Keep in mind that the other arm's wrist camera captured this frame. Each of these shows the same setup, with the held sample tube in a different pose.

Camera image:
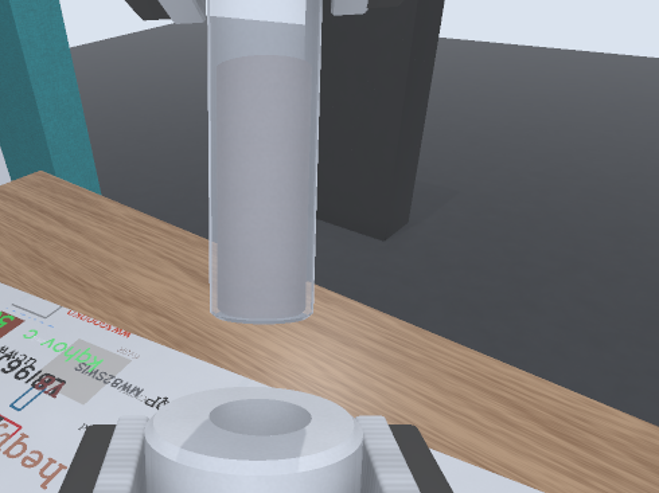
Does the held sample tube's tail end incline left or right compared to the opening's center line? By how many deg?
0.0°

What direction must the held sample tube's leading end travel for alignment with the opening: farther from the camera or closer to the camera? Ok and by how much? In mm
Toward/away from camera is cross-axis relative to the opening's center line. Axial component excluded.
0.0 mm

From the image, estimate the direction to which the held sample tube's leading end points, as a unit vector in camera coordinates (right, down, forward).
[0.00, 0.98, 0.19]

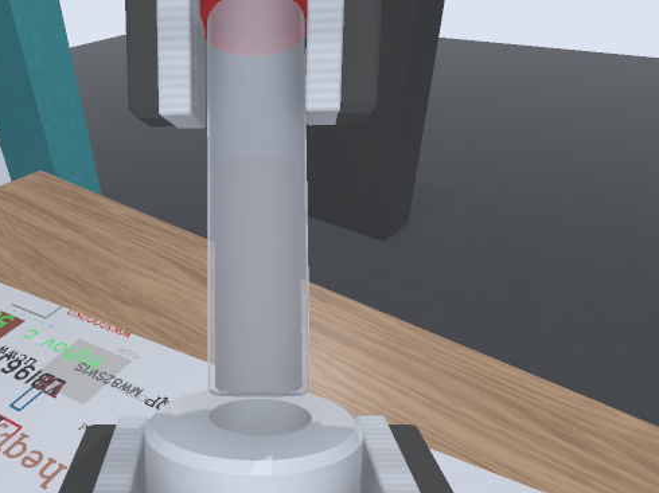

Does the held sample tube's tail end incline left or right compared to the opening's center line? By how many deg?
Left, 1.0°

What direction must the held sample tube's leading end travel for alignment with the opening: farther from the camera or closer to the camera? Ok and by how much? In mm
Farther, 2.5 mm

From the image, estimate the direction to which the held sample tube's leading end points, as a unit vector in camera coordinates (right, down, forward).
[0.00, 1.00, -0.08]

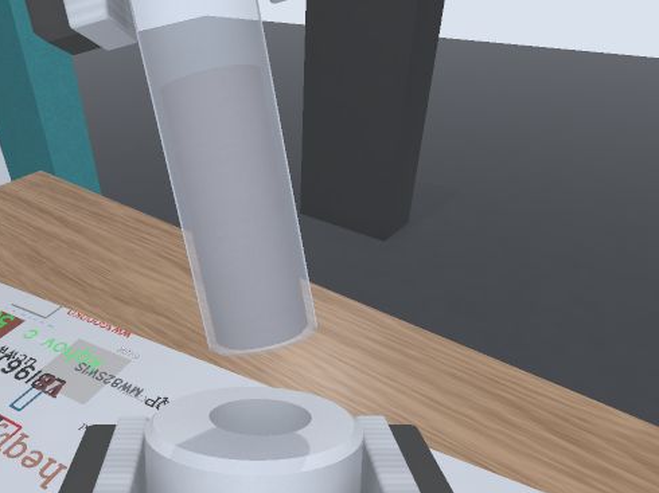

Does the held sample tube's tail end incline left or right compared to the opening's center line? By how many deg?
Left, 11.8°

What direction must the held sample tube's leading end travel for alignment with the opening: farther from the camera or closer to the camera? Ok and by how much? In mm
Farther, 8.2 mm

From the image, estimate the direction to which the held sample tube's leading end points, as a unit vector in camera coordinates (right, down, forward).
[0.21, 0.95, 0.22]

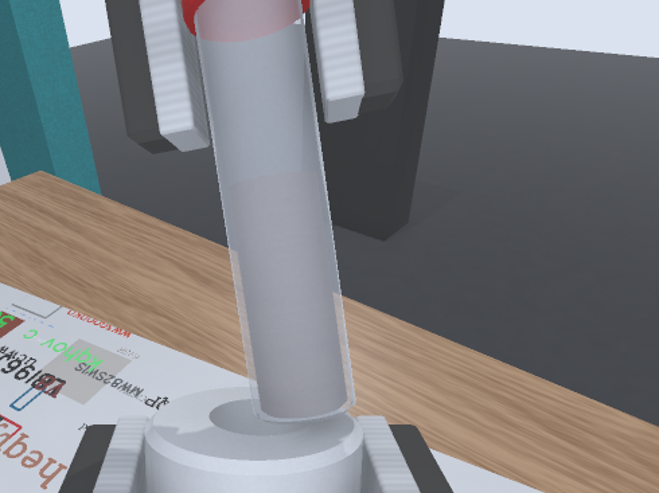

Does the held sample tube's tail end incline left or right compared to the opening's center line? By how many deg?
Left, 9.2°

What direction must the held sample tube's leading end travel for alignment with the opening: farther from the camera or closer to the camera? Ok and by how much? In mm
Farther, 1.3 mm

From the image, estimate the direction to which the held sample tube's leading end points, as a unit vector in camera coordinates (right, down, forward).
[0.15, 0.99, 0.08]

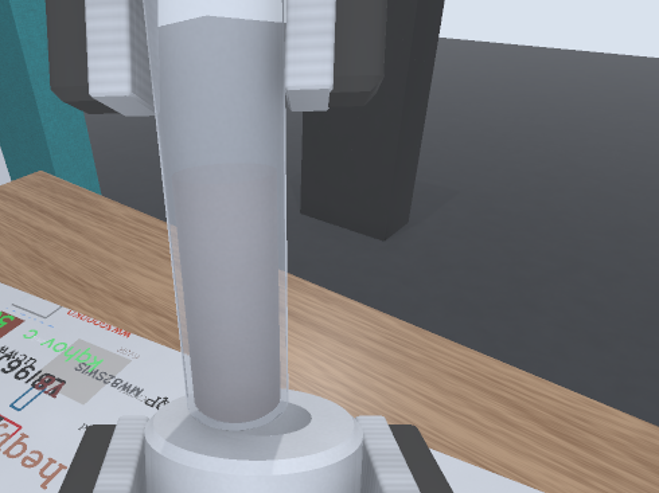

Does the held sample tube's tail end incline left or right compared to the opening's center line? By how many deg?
Left, 2.6°

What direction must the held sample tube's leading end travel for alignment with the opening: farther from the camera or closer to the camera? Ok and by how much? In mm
Farther, 1.6 mm

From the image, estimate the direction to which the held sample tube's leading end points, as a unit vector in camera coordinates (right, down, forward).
[0.05, 0.90, 0.44]
